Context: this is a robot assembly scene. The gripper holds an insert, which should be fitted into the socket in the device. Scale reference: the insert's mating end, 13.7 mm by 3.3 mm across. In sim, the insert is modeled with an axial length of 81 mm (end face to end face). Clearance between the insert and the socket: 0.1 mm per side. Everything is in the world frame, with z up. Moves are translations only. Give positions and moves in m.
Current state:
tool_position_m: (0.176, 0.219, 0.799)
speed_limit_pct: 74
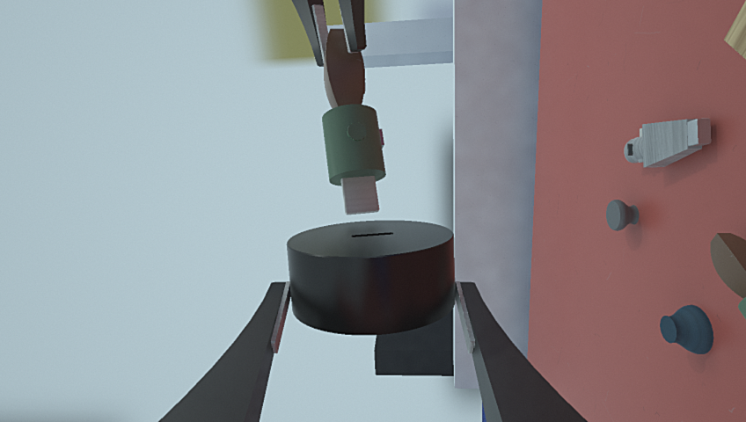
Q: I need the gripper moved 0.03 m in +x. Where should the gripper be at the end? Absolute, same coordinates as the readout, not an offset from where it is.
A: (0.206, 0.219, 0.799)
